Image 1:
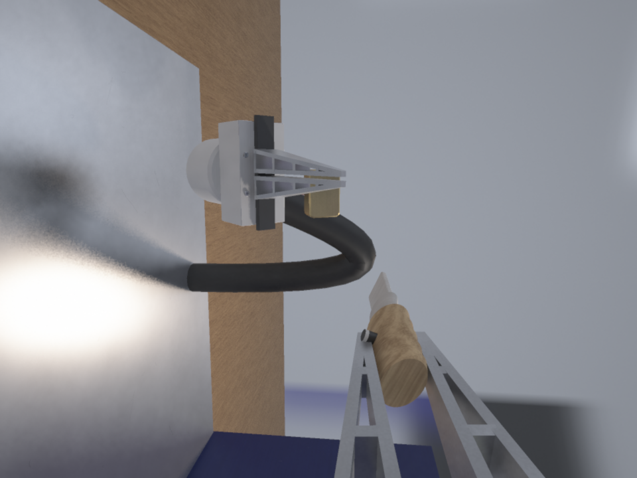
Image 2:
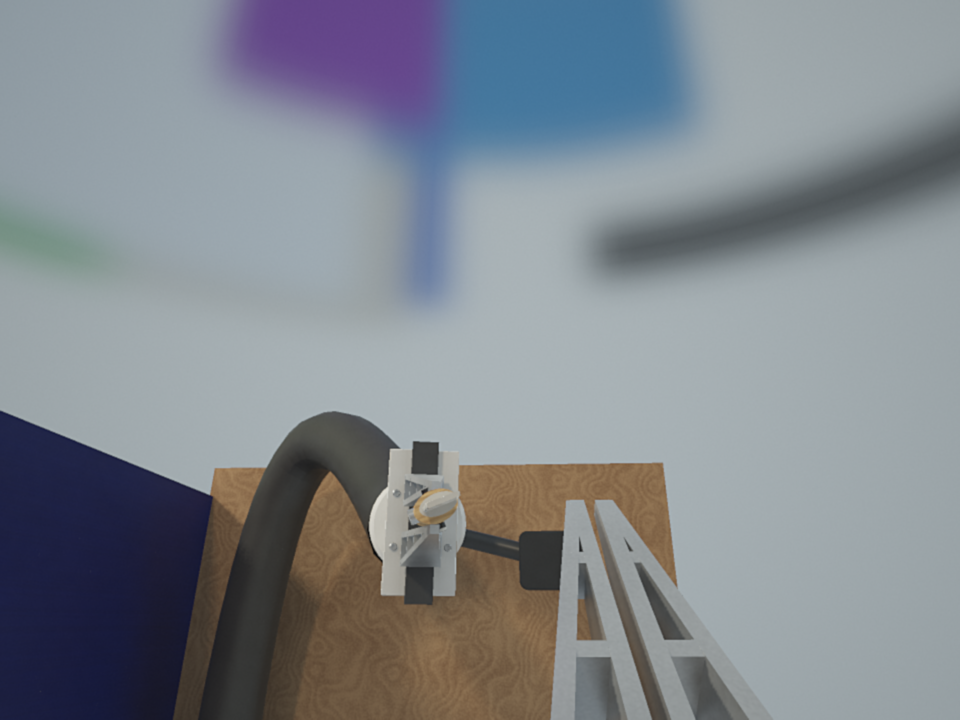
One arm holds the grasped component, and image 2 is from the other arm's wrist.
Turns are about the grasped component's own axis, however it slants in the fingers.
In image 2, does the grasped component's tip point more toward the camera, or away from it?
toward
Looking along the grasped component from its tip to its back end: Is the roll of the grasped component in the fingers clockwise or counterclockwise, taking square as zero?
counterclockwise
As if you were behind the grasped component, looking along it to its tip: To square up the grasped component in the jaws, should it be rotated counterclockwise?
yes
